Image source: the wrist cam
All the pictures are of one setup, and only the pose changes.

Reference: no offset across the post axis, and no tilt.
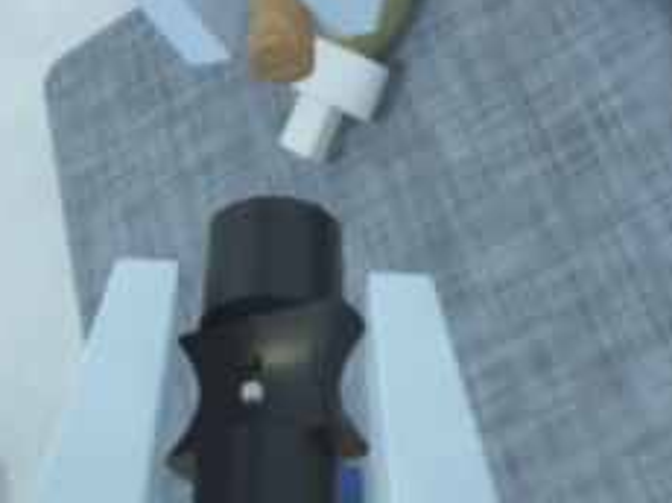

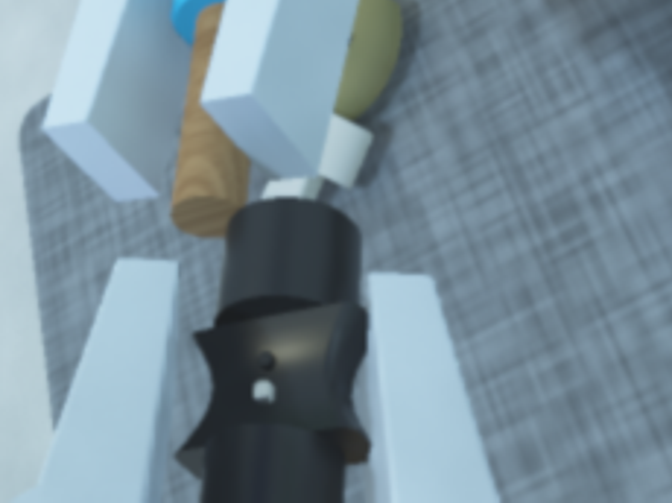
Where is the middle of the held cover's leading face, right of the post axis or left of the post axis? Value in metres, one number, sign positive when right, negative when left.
0.009
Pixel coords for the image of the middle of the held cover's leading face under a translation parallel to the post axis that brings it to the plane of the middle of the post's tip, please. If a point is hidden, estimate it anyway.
x=294, y=230

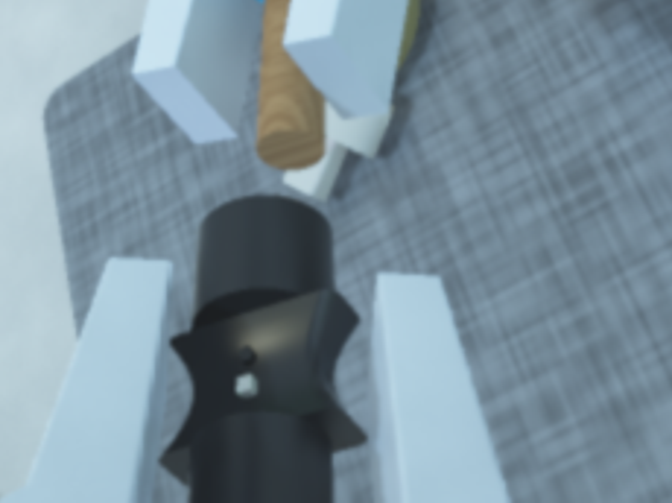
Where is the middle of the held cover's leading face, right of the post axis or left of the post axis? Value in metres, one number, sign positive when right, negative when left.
-0.002
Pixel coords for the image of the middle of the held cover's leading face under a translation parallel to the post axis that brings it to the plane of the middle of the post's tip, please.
x=270, y=138

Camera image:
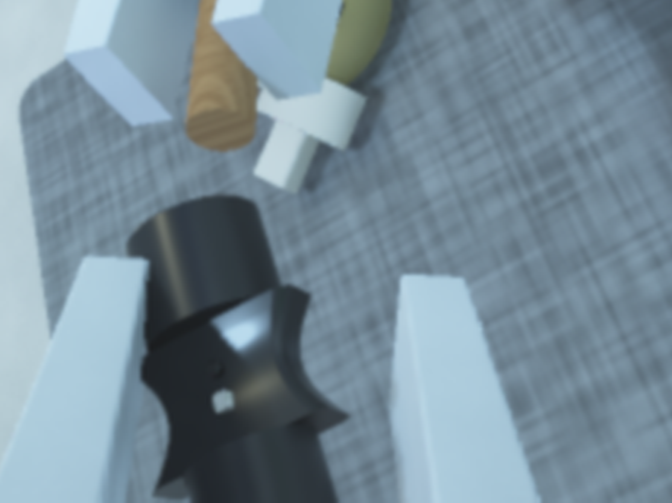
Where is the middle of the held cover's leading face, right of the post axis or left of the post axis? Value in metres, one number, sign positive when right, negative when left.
-0.002
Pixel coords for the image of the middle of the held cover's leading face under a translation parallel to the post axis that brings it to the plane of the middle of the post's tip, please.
x=203, y=123

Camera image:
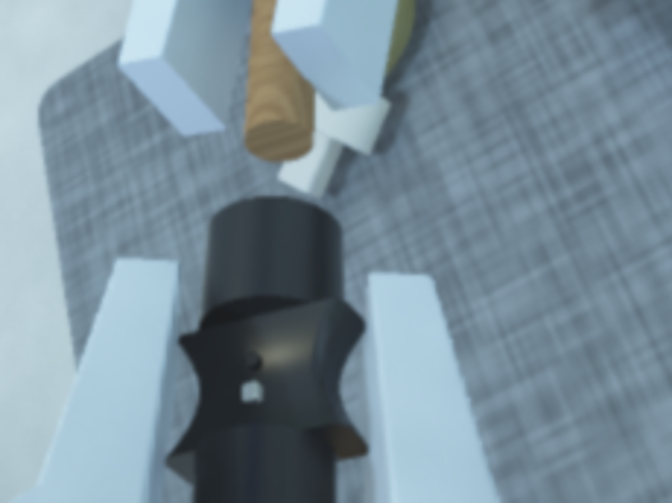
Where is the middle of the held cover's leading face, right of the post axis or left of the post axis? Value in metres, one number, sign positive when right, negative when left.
0.000
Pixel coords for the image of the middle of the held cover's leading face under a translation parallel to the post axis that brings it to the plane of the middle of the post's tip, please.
x=278, y=141

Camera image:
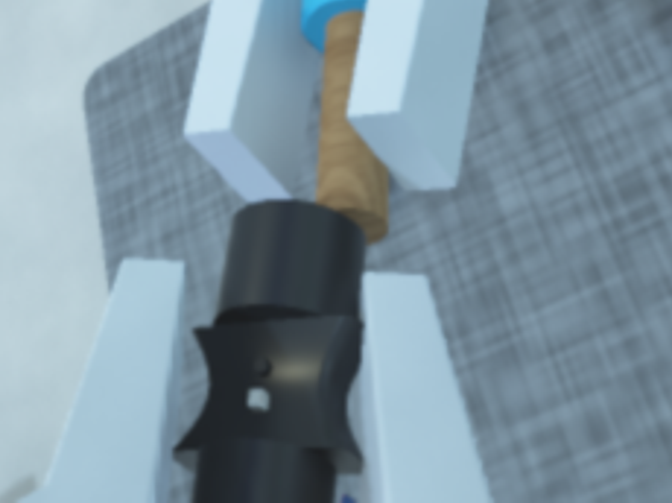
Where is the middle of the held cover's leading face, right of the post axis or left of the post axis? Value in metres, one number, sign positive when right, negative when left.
-0.005
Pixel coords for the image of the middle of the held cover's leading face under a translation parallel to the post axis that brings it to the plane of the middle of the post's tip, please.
x=300, y=209

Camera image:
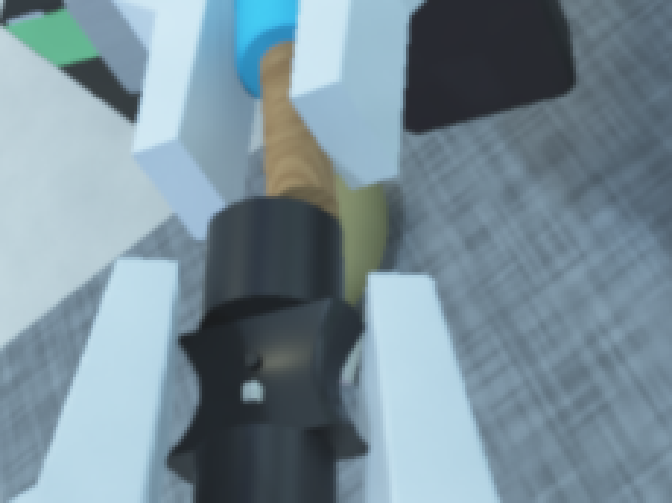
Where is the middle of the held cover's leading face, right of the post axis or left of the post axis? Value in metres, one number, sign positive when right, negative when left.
-0.003
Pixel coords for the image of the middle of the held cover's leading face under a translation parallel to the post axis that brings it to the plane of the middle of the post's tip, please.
x=272, y=192

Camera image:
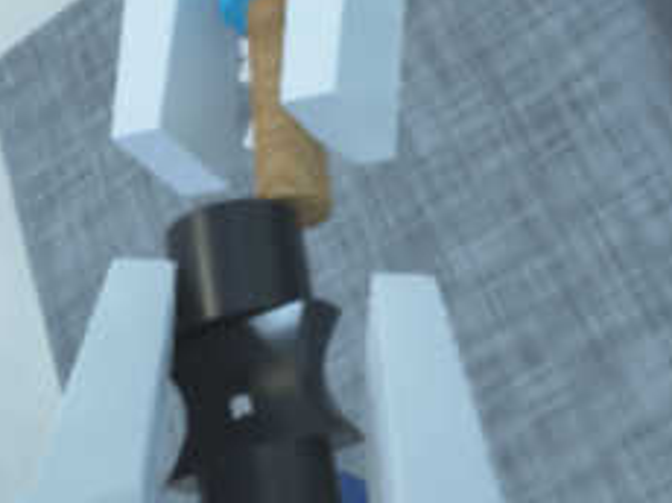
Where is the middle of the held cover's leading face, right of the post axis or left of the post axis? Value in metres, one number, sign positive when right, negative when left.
-0.006
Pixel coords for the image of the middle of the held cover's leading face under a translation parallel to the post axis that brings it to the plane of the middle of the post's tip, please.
x=231, y=217
